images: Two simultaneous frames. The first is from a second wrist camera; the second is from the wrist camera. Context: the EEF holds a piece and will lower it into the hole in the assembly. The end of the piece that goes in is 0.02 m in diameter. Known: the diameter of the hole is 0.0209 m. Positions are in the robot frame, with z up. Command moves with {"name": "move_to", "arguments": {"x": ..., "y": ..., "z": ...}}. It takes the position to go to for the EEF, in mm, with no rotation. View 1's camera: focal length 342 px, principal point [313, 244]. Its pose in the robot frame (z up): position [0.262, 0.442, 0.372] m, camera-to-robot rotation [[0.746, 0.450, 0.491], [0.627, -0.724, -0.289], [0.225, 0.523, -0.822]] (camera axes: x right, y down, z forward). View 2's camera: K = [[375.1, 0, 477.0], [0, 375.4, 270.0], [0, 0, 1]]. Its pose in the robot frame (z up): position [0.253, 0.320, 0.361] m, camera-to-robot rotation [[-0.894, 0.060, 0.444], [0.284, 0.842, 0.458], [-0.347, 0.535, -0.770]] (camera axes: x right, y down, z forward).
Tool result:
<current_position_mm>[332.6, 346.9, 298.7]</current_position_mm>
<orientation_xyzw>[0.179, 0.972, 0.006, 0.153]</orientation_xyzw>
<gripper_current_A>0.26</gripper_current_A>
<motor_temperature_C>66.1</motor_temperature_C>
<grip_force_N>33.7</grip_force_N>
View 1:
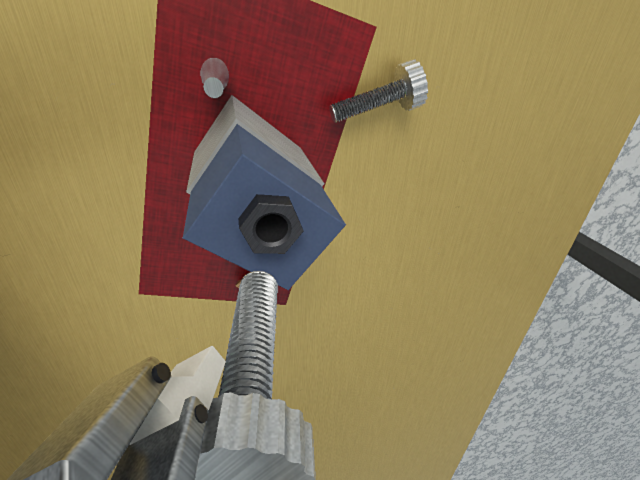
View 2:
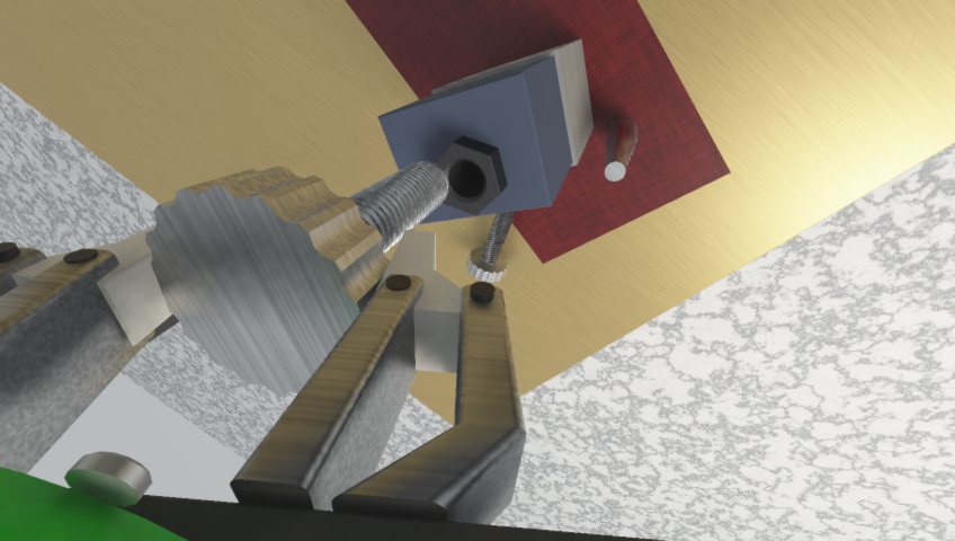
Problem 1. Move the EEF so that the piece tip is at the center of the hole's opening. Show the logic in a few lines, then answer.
Now at [332.6, 346.9, 298.7]
Move by [5.5, 14.0, -44.1]
x: 332.6 + 5.5 = 338.1
y: 346.9 + 14.0 = 360.9
z: 298.7 - 44.1 = 254.6
=> {"name": "move_to", "arguments": {"x": 338.1, "y": 360.9, "z": 254.6}}
